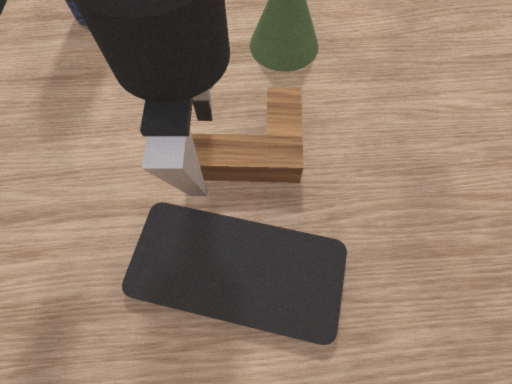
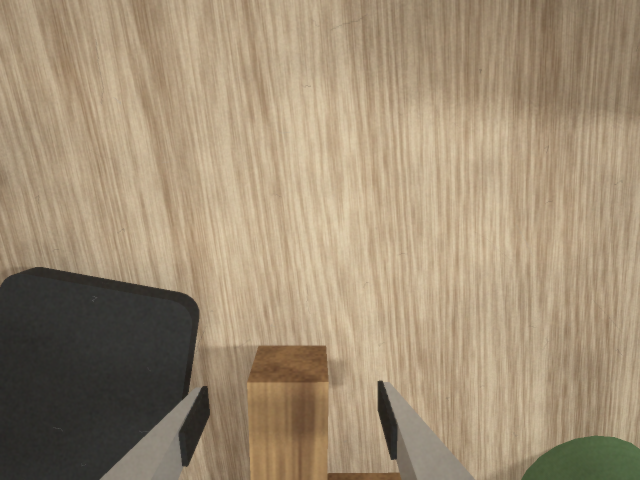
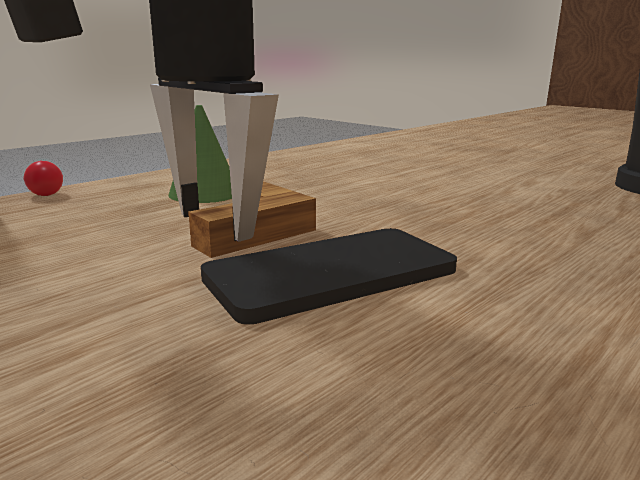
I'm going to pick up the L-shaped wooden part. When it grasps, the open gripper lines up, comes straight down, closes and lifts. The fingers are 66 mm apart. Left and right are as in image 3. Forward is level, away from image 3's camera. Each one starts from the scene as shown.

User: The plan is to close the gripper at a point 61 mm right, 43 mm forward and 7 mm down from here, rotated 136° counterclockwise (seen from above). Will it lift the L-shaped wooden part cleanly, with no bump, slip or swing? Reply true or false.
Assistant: false

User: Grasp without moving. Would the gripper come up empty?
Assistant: No

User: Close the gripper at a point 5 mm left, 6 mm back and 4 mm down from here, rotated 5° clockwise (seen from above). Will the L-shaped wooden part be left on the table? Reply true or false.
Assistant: false

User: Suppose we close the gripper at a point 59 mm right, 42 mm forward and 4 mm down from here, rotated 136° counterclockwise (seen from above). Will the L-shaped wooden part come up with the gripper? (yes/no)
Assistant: no

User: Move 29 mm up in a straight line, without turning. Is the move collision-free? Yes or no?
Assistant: Yes

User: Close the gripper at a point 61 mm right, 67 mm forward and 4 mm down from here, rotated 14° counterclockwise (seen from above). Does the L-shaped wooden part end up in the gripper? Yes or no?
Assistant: No
